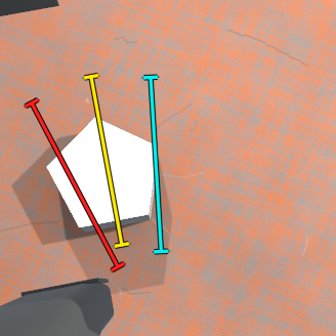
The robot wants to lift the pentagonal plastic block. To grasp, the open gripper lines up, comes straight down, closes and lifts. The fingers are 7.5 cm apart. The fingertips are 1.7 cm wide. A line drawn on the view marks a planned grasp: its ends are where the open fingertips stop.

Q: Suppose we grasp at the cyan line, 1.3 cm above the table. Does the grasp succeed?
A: Yes
